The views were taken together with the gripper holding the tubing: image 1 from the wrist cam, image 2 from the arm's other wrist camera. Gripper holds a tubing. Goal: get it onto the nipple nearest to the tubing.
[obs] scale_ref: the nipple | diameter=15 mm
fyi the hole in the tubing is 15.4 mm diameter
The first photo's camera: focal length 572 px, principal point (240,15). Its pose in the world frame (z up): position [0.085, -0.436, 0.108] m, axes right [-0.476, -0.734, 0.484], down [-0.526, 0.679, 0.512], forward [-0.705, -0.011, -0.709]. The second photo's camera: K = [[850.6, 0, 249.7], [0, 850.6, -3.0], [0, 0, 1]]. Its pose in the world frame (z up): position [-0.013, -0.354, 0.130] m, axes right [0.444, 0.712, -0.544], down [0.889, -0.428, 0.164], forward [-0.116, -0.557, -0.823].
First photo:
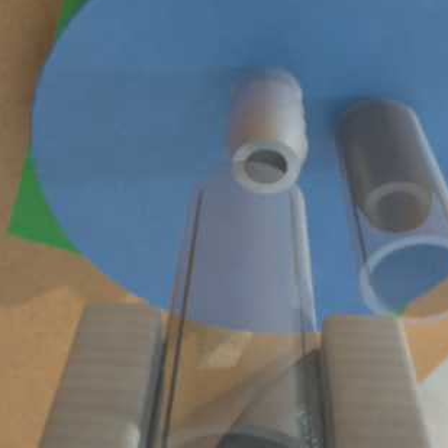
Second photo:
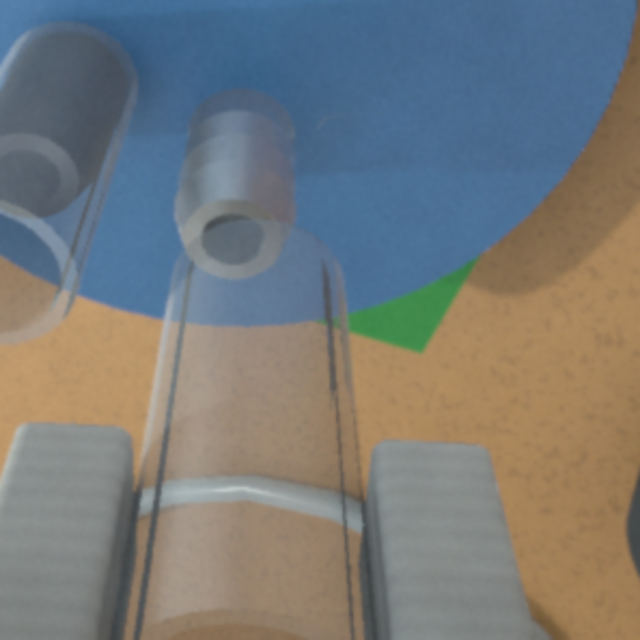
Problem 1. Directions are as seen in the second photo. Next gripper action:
Shift the tubing 3.1 mm to the left and 1.2 mm away from the viewer. Then slide it straight on.
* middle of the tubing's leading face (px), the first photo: (246,207)
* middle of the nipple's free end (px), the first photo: (265,167)
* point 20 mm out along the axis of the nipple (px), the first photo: (266,259)
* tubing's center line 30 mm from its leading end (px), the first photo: (238,399)
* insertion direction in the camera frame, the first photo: [0.04, -0.40, 0.91]
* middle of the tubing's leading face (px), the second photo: (257,286)
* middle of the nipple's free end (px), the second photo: (232,239)
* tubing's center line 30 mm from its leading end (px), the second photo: (246,573)
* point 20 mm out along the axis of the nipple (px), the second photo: (221,379)
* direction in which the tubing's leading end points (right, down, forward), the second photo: [0.04, -0.40, 0.91]
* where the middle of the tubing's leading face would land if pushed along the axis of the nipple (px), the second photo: (259,233)
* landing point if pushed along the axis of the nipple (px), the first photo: (247,171)

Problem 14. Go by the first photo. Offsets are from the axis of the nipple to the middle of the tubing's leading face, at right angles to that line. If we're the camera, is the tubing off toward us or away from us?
away from us

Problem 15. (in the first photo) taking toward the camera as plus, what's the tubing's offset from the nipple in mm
-1.0 mm
